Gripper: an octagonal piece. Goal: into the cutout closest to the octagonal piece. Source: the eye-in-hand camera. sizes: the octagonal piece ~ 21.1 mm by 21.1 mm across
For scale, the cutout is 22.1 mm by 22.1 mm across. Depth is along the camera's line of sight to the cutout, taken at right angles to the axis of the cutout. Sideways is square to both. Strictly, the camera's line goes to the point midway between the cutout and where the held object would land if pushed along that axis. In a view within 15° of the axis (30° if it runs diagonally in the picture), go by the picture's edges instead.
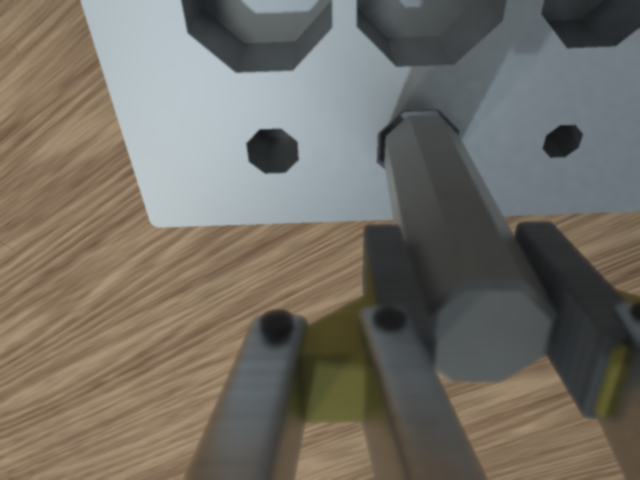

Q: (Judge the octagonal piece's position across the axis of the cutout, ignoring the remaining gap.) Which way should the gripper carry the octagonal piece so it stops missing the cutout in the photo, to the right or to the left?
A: It should carry it to the left.
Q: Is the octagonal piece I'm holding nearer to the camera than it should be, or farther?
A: It's nearer than it should be.
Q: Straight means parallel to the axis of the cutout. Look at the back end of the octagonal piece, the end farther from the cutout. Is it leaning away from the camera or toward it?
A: Toward it
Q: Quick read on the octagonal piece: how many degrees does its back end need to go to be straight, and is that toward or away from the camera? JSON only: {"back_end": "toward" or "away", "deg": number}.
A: {"back_end": "away", "deg": 10}
